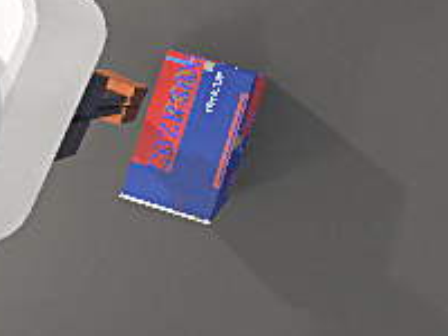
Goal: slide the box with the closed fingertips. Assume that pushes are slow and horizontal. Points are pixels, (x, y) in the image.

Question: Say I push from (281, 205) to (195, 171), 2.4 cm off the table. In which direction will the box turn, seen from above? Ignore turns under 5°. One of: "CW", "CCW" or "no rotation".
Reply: CW
